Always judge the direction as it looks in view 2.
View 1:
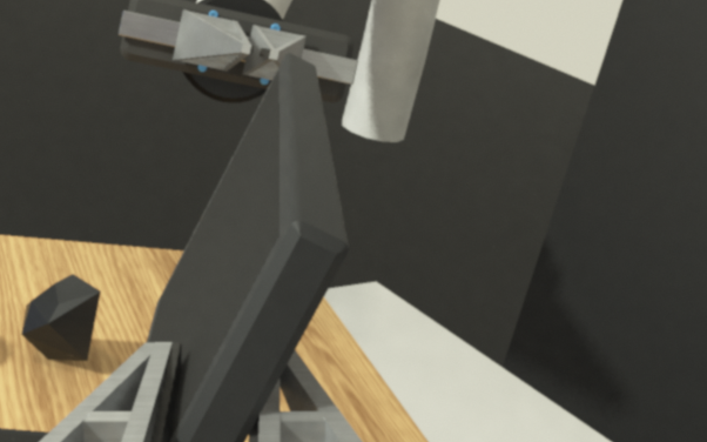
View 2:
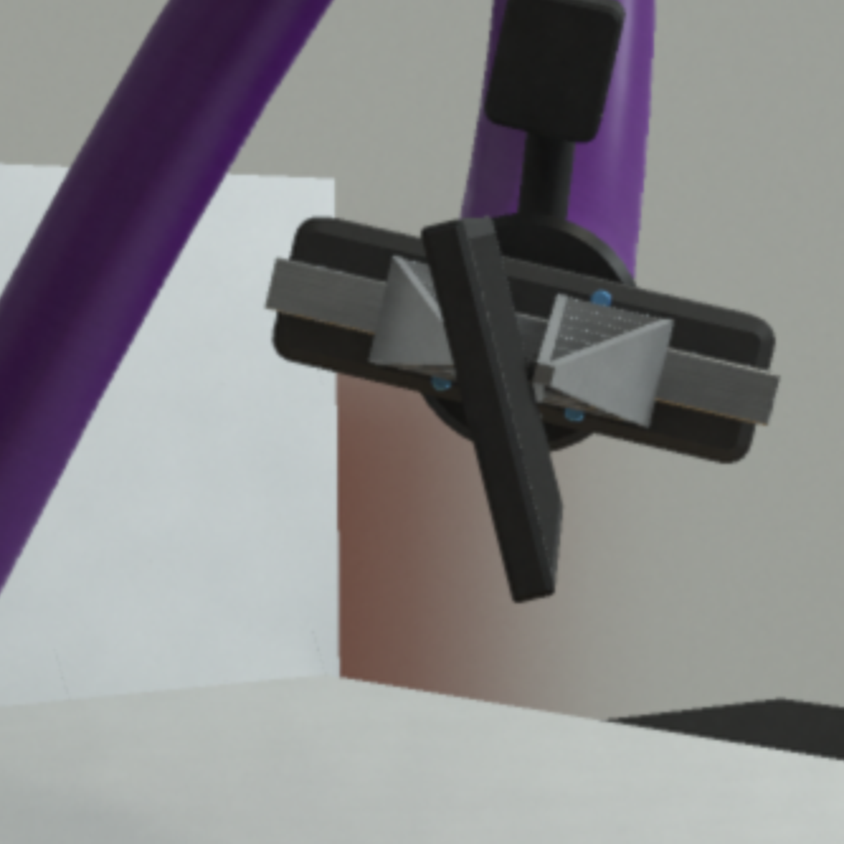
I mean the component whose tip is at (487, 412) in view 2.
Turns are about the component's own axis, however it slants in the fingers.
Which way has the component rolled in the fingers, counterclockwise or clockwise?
Counterclockwise
